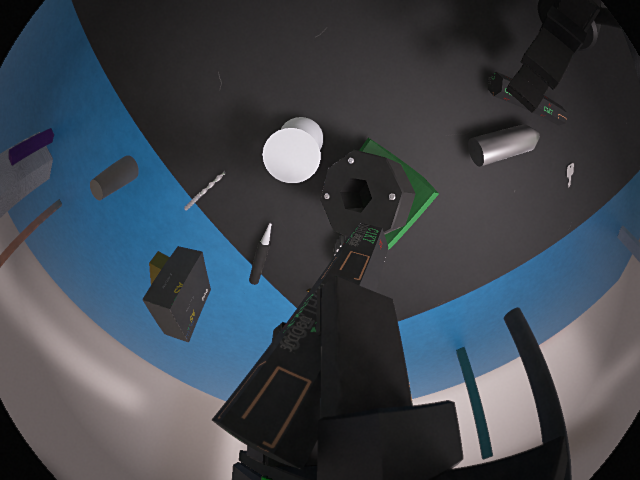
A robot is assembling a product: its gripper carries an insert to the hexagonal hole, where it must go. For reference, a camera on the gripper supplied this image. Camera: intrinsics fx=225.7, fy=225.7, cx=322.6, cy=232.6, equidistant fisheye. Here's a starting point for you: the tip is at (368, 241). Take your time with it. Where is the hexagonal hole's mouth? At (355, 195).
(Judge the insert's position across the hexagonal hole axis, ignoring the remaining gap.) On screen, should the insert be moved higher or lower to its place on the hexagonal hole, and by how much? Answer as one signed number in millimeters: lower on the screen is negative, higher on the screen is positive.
+30.6 mm

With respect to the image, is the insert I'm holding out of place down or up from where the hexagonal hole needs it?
down

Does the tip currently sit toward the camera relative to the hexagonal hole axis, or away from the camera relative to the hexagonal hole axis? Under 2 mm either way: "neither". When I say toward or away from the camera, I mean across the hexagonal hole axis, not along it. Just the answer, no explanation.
toward

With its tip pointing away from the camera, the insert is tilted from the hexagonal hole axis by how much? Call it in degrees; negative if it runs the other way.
+12

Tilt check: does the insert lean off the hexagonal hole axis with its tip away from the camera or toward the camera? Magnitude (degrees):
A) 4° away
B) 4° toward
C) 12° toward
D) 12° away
D

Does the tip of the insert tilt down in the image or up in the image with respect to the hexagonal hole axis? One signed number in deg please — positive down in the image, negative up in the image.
-16

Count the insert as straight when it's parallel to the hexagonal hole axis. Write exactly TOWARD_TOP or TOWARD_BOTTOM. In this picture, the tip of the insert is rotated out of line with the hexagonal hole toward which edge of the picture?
TOWARD_TOP

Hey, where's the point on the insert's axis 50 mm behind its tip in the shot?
(342, 293)

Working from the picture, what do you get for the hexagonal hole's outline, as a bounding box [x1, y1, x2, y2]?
[340, 178, 371, 212]

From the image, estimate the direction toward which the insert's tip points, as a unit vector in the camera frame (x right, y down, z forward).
[0.37, -0.38, 0.85]

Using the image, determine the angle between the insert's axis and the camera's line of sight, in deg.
27°

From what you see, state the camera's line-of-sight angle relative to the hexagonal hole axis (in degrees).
29°

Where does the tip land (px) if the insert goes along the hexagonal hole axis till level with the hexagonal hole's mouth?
(380, 237)

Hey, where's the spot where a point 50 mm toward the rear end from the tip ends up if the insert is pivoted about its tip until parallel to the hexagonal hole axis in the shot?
(313, 261)
